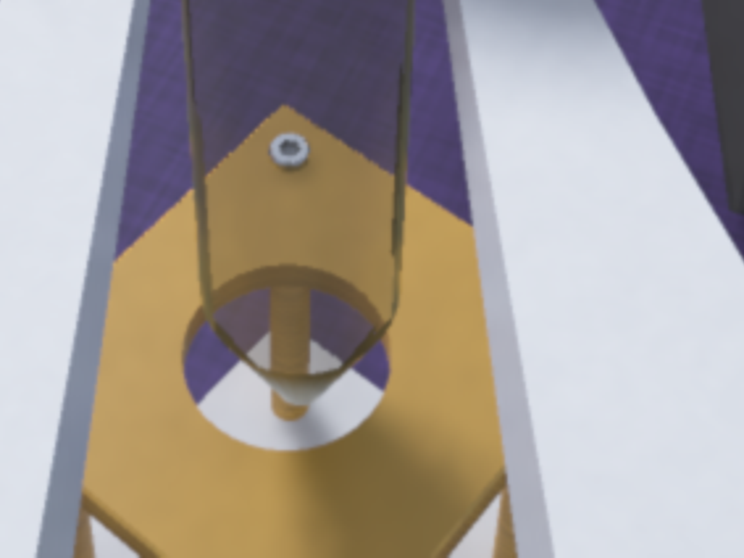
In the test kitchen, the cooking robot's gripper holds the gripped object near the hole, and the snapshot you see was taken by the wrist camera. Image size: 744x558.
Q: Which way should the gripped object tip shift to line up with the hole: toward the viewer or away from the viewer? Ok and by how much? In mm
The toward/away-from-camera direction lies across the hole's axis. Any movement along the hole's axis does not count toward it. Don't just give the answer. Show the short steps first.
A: Lower end at (300, 384), hole at (286, 353)
Gap along the axis ≈ 0.2 mm
Pushed straight in, it lands at (300, 385)
Its miss has a component of 31.5 px toward the viewer
Scale that way ≈ 8.78 px/mm
Offset = 31.5 / 8.78 = 3.6 mm
So: 3.6 mm away
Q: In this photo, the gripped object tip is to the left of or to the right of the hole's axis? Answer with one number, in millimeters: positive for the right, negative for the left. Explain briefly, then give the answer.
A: Lower end at (300, 384), hole at (286, 353)
Gap along the axis ≈ 0.2 mm
Pushed straight in, it lands at (300, 385)
Its miss has a component of 14.1 px to the right
Scale that way ≈ 9.89 px/mm
Offset = 14.1 / 9.89 = 1.4 mm
So: 1.4
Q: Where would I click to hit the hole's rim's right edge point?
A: (391, 353)
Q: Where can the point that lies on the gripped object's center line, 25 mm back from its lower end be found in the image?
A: (299, 234)
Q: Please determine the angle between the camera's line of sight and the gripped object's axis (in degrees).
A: 32
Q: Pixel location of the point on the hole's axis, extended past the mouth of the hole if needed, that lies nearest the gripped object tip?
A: (286, 352)
